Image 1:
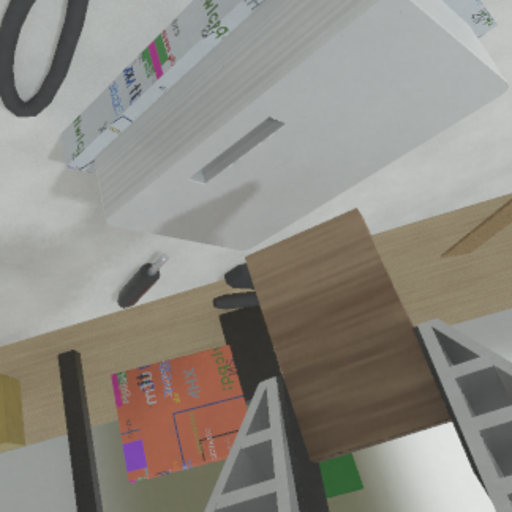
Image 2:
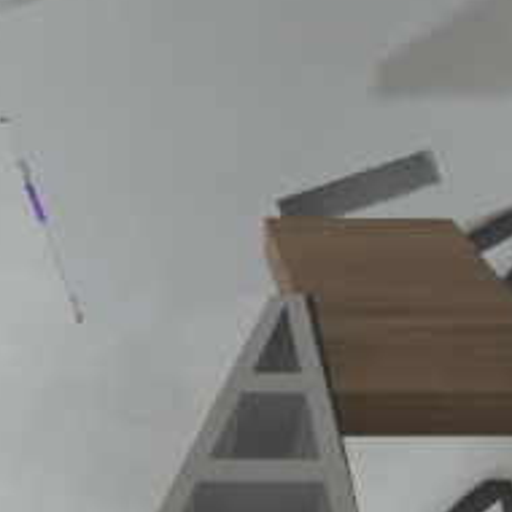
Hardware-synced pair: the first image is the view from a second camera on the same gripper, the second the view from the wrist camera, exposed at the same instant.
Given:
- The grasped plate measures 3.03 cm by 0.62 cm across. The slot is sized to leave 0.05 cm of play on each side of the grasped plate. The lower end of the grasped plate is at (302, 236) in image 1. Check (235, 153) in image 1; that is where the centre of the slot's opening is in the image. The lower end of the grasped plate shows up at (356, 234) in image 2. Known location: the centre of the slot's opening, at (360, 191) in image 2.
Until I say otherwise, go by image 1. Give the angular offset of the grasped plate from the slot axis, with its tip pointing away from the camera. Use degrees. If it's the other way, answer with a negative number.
2

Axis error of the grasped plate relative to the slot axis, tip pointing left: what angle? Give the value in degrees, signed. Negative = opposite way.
1

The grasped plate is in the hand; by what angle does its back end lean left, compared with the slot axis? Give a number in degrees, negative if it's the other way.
-1

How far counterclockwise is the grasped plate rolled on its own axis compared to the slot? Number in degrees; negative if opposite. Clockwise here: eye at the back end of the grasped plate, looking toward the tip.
-19

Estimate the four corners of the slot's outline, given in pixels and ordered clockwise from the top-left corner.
(188, 179), (269, 117), (286, 124), (205, 184)

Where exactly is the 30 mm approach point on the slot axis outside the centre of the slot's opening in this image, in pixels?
(268, 250)

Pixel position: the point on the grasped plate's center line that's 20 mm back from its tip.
(331, 310)

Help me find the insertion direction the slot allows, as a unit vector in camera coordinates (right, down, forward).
[-0.22, -0.83, 0.51]

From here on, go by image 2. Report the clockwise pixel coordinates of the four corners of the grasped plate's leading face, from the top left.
(264, 217), (450, 217), (447, 252), (263, 252)

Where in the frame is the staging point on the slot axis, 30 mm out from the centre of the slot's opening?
(411, 256)

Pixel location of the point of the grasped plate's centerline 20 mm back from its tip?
(391, 294)

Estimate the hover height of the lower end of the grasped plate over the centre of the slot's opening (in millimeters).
29

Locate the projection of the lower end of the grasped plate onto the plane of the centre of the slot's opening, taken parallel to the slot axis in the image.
(315, 175)

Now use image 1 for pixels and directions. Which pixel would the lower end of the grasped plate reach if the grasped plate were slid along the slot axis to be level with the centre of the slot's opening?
(268, 144)
